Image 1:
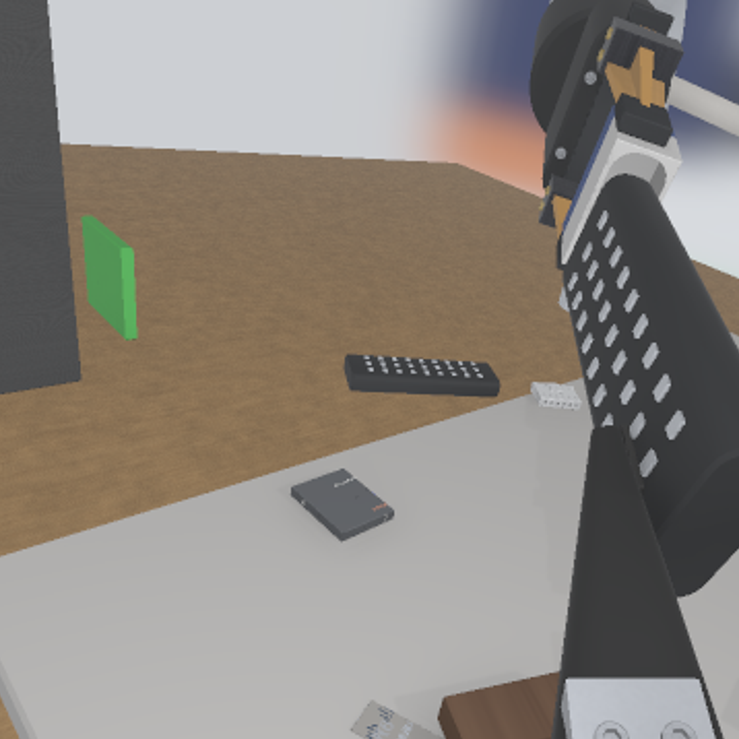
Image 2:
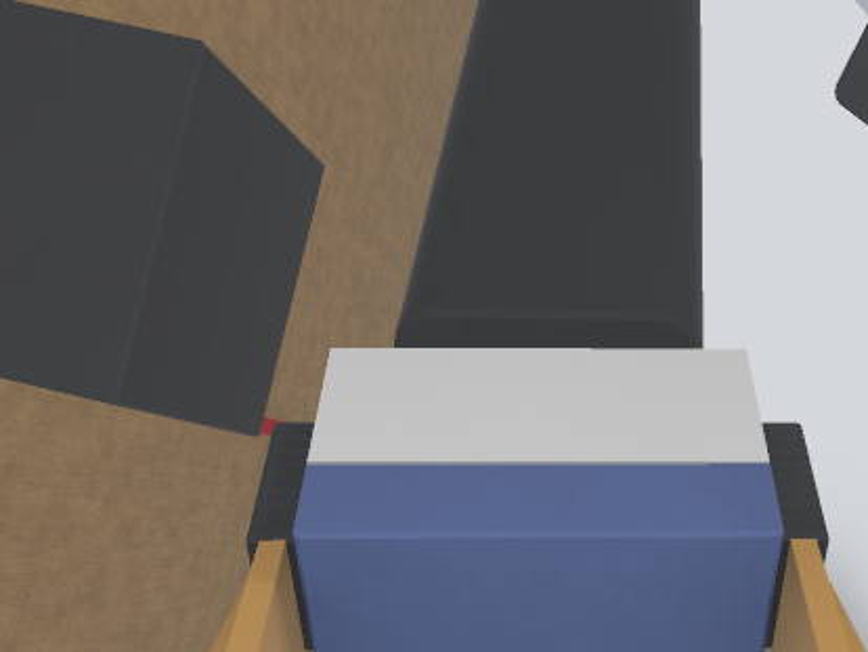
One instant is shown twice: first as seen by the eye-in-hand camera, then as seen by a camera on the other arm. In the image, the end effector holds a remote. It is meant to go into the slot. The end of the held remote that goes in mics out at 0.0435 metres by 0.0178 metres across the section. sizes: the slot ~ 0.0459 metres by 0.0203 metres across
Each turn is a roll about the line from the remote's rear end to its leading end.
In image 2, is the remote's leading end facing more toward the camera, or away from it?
Toward
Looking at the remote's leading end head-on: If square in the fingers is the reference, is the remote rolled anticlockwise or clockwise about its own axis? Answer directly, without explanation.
Anticlockwise
